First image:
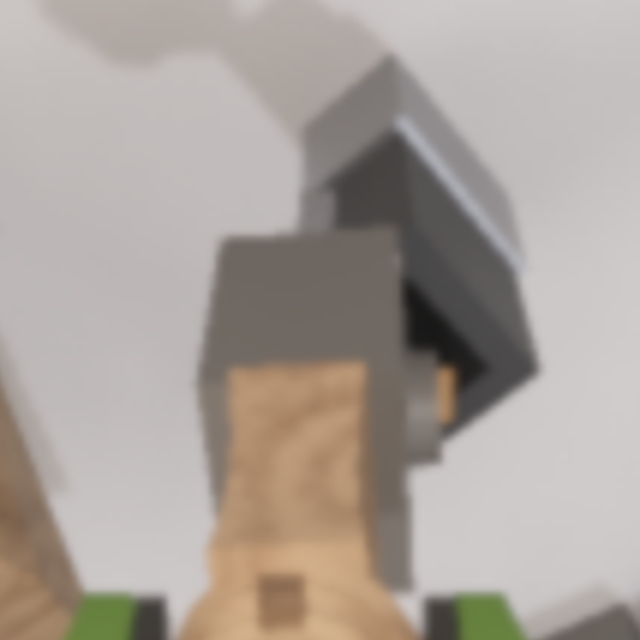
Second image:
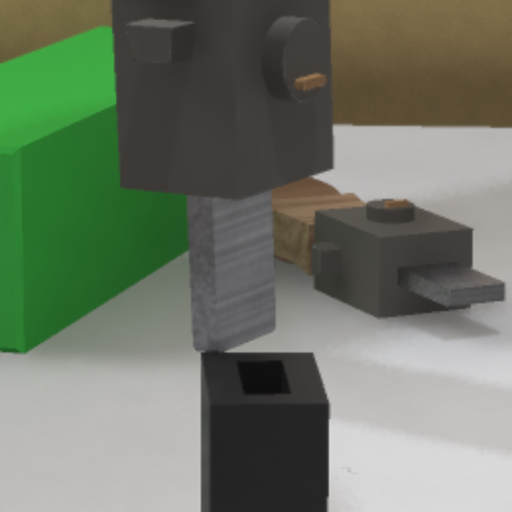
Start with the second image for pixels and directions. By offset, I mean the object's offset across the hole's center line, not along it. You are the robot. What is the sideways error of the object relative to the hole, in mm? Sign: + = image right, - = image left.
-3.3 mm
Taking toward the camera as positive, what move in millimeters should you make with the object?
15.5 mm
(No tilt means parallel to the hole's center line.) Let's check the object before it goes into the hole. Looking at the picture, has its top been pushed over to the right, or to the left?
Left
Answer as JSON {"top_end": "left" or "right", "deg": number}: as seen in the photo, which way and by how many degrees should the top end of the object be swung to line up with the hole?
{"top_end": "right", "deg": 2}
